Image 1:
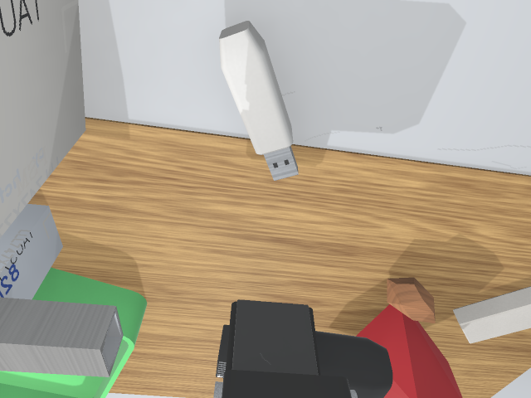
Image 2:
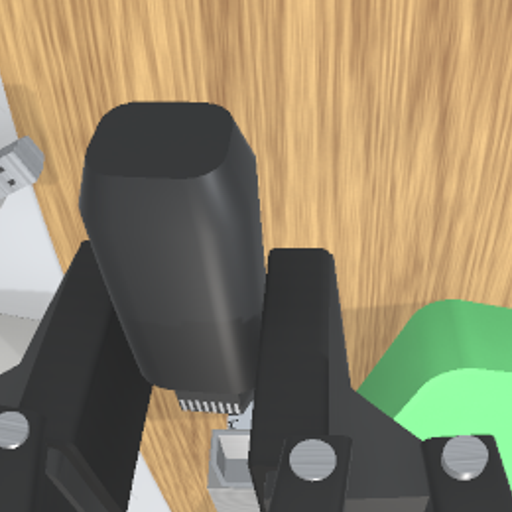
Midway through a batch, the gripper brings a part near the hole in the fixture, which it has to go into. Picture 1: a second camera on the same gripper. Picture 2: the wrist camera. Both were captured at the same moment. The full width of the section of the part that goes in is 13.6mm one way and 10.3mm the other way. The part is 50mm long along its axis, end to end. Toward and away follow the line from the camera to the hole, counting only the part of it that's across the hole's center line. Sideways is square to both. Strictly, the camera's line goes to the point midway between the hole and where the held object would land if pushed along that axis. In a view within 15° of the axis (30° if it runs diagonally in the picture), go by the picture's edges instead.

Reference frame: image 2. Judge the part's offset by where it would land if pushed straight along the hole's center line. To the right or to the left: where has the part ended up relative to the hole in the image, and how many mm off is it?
To the left, 3 mm
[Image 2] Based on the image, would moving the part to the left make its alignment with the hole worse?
Yes
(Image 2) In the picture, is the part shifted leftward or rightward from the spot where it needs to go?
It's shifted leftward.
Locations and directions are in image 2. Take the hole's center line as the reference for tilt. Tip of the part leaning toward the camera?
No
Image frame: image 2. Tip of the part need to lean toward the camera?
Yes
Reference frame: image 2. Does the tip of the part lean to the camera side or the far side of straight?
It leans to the far side, by 3.5°.
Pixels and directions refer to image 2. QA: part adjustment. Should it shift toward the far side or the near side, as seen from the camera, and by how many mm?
Far side, 2 mm
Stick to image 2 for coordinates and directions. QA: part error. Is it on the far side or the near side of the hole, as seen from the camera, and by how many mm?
Near side, 2 mm
